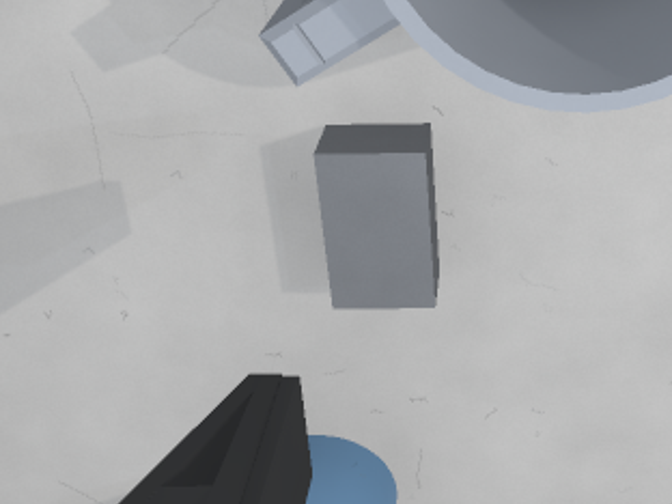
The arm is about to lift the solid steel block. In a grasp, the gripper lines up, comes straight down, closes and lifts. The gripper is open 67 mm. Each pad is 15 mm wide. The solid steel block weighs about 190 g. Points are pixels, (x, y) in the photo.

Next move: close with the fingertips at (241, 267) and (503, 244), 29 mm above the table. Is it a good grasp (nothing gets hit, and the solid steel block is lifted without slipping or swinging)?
No
